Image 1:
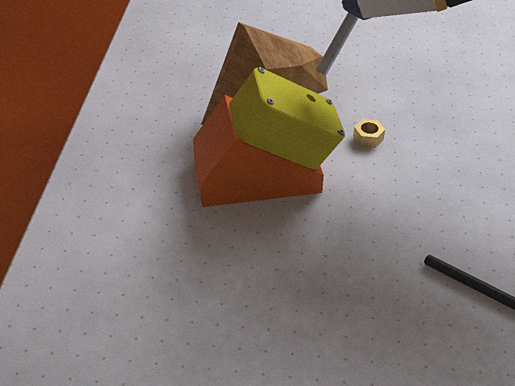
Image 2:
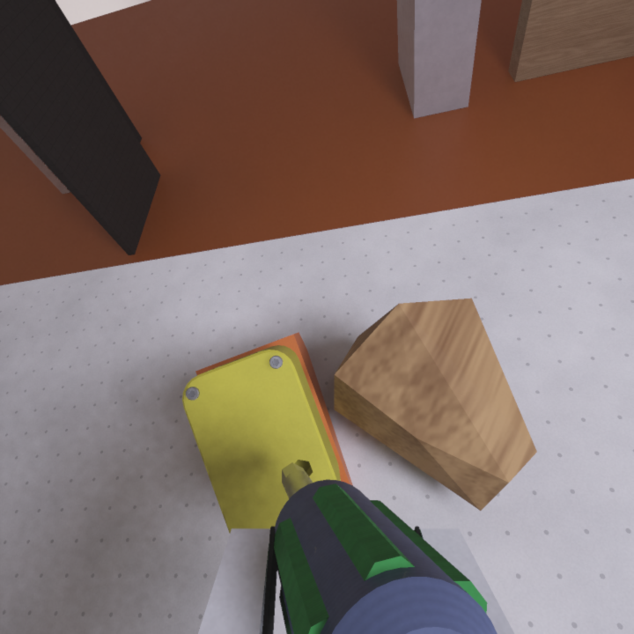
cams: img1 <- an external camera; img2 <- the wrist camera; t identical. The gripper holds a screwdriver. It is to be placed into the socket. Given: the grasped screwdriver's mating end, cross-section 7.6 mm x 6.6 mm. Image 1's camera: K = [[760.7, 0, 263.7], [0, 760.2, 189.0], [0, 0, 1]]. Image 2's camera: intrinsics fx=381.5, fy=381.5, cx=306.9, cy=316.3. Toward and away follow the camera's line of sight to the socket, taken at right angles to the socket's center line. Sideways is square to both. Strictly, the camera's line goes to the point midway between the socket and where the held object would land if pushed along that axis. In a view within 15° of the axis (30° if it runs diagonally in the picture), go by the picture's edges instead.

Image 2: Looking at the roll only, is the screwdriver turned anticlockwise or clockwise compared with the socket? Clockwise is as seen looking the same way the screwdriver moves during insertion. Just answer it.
Clockwise
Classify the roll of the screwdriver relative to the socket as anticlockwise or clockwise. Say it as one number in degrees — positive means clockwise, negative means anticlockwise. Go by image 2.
21
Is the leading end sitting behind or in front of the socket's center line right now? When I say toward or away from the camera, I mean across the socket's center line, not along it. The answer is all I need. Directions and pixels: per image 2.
In front
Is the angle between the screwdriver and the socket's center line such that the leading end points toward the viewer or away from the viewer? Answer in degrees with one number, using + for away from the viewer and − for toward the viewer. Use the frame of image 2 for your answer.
9
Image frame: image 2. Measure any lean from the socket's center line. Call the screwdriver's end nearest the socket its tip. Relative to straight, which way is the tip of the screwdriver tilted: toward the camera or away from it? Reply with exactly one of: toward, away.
away
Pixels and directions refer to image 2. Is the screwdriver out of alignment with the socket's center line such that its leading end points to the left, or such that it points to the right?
Left
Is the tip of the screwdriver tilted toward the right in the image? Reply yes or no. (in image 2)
no
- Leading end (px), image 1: (320, 72)
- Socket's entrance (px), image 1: (311, 98)
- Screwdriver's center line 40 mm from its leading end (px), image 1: (352, 16)
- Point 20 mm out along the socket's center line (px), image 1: (329, 75)
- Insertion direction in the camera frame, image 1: [-0.55, 0.66, 0.51]
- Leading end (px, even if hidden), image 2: (292, 474)
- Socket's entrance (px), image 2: (301, 470)
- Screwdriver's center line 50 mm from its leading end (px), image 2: (334, 548)
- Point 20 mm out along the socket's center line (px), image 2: (298, 495)
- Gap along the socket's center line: 0.0193 m
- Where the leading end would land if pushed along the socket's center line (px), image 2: (296, 453)
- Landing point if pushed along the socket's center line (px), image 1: (303, 94)
